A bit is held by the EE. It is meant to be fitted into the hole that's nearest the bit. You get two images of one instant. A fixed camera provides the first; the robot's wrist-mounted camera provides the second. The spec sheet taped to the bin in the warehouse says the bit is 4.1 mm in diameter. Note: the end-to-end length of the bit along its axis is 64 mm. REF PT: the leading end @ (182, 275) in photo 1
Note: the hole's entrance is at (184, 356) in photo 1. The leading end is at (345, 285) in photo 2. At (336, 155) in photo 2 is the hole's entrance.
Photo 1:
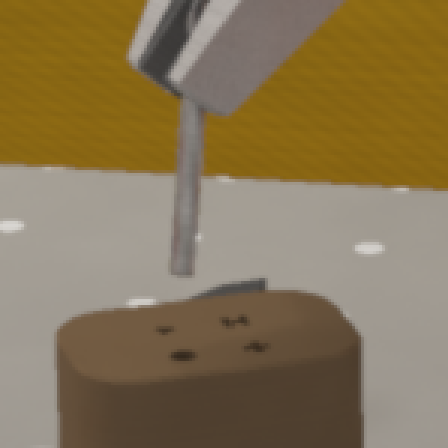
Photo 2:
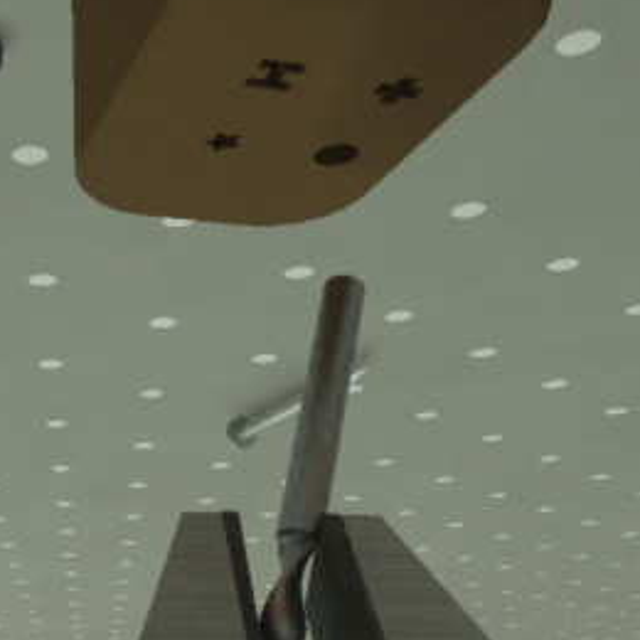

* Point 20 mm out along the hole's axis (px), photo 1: (181, 240)
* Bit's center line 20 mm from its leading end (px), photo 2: (313, 457)
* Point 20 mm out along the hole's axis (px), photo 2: (348, 343)
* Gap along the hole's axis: 14.0 mm
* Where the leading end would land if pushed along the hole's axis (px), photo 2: (336, 155)
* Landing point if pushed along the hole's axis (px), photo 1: (184, 356)

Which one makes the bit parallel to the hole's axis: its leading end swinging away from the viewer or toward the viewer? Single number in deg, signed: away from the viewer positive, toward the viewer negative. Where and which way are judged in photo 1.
20

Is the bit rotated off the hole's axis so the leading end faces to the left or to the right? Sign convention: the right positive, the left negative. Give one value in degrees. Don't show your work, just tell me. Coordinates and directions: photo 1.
-5

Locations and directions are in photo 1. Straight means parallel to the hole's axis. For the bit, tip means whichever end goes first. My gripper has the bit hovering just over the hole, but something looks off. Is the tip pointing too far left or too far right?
Too far left.
